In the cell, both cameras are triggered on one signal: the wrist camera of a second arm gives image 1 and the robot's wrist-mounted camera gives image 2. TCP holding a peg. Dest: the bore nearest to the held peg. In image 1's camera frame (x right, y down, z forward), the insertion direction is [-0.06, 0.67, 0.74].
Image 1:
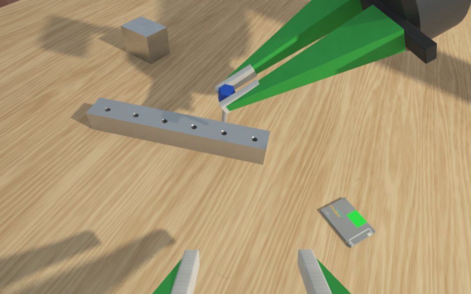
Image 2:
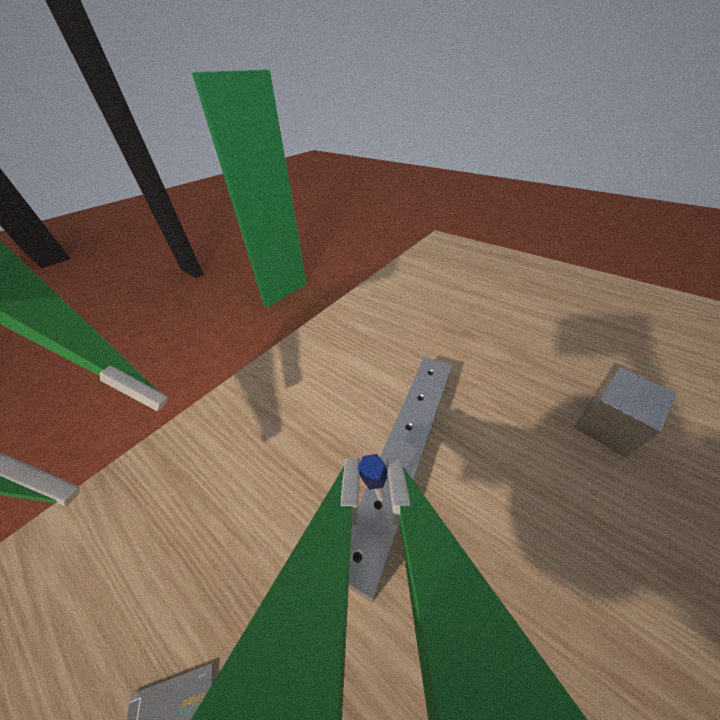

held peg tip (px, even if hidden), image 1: (224, 120)
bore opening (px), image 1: (223, 132)
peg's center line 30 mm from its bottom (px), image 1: (226, 93)
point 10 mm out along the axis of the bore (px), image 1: (224, 123)
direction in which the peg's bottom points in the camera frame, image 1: [-0.09, 0.54, 0.83]
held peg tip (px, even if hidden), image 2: (381, 495)
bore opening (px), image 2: (378, 504)
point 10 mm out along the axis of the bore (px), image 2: (378, 497)
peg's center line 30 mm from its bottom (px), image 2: (372, 470)
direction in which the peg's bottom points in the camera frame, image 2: [0.18, 0.69, 0.70]
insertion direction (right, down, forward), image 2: [0.02, 0.70, 0.72]
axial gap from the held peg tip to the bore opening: 12 mm
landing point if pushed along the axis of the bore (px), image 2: (380, 504)
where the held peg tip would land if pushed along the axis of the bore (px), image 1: (223, 131)
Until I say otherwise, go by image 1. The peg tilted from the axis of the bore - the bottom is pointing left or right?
left
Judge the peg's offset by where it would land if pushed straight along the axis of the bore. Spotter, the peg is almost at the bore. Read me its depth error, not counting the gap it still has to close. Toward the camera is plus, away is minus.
-1 mm
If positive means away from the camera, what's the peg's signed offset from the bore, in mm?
+1 mm
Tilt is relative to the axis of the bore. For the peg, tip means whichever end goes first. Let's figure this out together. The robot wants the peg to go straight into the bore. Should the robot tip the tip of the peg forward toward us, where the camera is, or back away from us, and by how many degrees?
Forward toward us, 9 degrees.
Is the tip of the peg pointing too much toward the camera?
No
